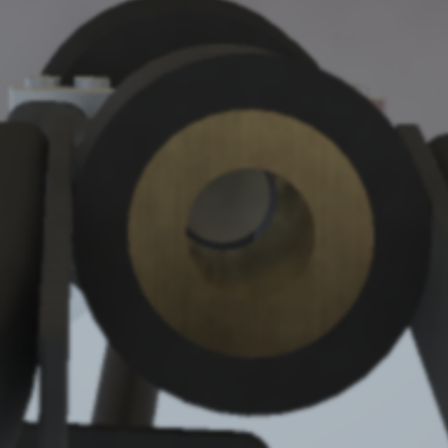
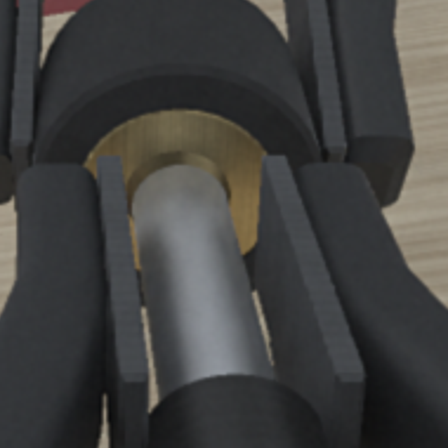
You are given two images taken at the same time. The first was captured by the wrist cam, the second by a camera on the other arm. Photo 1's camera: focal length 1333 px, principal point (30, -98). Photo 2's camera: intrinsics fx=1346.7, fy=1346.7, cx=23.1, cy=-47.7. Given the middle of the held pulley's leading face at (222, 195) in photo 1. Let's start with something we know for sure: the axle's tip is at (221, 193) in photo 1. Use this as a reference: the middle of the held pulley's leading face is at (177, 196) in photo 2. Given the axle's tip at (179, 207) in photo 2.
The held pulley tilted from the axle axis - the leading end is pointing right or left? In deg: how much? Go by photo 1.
2.7° left

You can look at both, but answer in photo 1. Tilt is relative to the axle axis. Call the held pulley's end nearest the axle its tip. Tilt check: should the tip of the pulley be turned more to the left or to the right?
right

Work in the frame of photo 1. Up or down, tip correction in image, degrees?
Down 3.7°

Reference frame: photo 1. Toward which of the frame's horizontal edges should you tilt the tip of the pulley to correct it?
Toward the bottom edge
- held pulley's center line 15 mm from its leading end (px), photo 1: (240, 220)
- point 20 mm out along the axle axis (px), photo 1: (235, 212)
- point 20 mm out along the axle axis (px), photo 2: (161, 118)
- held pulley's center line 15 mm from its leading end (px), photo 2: (170, 122)
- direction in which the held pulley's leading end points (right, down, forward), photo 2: [-0.05, 0.40, -0.91]
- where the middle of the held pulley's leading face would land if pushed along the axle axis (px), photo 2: (179, 207)
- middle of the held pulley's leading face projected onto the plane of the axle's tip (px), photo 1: (221, 193)
